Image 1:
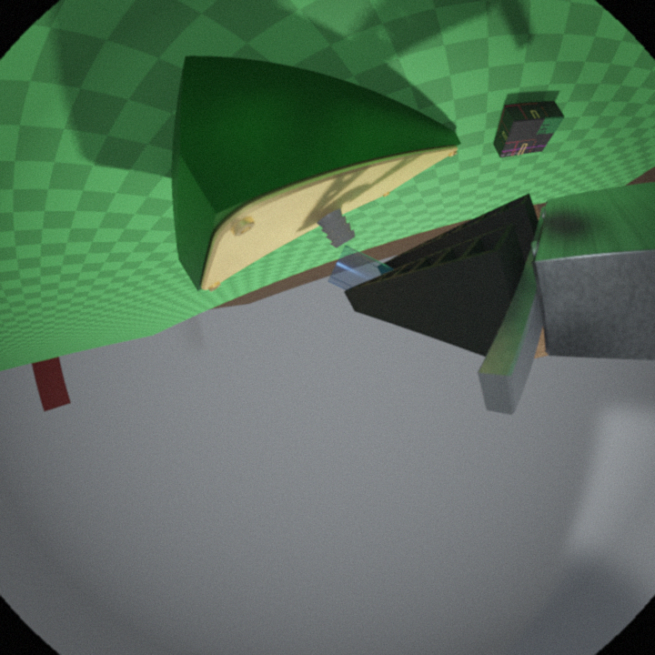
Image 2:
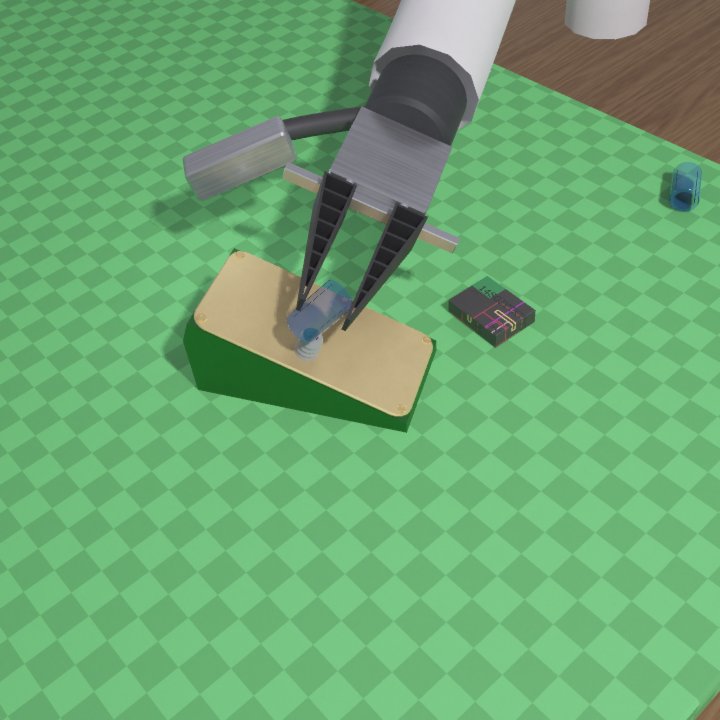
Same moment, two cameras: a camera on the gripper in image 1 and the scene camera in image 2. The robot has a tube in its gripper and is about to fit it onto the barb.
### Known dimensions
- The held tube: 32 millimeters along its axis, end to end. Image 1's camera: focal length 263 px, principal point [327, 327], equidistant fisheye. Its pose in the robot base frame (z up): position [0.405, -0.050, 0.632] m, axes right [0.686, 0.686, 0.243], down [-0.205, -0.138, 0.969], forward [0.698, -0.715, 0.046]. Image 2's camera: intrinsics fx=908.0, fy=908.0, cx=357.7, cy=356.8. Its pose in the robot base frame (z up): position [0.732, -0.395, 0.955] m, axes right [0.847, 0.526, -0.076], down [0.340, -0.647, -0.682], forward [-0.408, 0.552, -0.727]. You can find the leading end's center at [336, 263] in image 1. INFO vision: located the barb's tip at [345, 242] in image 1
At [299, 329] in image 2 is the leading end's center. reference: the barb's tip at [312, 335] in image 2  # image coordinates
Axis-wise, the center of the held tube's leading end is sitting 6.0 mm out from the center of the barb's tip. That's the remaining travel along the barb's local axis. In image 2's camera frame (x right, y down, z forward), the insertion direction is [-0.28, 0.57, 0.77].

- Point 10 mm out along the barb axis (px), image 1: [356, 260]
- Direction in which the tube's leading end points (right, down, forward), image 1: [-0.90, -0.42, -0.07]
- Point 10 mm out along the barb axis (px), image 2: [317, 324]
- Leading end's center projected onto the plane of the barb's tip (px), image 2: [296, 335]
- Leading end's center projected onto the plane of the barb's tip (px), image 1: [329, 252]

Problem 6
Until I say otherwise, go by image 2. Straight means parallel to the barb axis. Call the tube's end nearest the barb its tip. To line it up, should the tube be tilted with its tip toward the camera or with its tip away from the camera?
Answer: Tilt it 21° with its tip away from the camera.

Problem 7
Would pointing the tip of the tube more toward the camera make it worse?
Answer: Yes

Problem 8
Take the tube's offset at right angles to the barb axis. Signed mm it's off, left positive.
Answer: 8.0 mm

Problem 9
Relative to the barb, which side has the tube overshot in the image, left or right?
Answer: Left

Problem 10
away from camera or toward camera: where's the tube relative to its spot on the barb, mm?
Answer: toward camera, 4.2 mm

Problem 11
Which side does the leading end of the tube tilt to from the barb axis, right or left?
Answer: Left

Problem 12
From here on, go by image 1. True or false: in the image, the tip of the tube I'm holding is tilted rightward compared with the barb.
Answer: False

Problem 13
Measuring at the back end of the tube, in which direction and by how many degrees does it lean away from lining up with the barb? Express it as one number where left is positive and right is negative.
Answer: -33°
